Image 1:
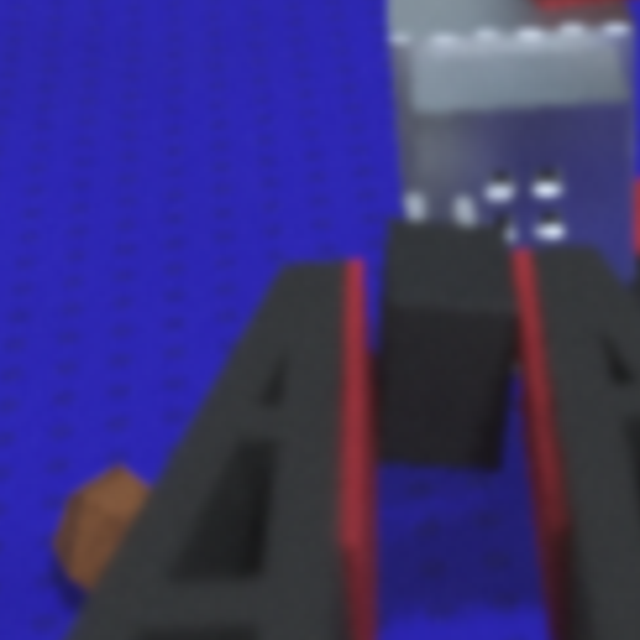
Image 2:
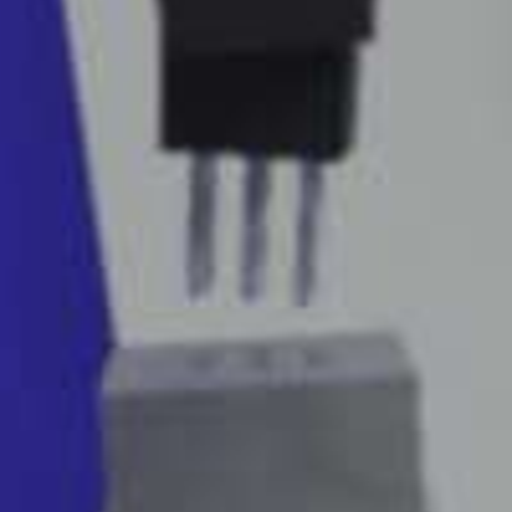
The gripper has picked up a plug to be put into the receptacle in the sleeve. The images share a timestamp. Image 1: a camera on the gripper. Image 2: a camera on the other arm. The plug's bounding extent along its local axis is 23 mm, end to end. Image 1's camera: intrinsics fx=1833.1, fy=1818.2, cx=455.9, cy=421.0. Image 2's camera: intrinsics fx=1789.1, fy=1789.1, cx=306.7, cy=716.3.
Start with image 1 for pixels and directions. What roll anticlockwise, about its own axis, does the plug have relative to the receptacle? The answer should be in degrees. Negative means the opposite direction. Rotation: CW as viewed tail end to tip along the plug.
-9

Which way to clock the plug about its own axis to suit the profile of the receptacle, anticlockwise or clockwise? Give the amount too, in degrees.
9 degrees anticlockwise

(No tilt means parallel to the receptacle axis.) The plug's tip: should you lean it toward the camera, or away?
toward

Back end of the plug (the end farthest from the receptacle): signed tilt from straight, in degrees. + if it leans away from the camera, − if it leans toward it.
-6°

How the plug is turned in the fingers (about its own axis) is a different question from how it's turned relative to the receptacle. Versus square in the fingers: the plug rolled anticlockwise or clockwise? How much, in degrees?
9 degrees clockwise
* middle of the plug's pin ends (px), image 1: (432, 248)
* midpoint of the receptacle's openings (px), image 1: (525, 224)
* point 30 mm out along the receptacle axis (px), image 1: (560, 455)
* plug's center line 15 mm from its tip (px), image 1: (442, 335)
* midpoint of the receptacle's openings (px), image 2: (257, 360)
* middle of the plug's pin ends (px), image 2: (252, 296)
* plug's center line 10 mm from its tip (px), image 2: (259, 136)
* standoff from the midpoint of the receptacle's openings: 3 mm
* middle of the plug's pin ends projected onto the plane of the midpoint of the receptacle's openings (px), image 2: (255, 340)
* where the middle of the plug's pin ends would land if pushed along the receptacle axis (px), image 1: (431, 230)
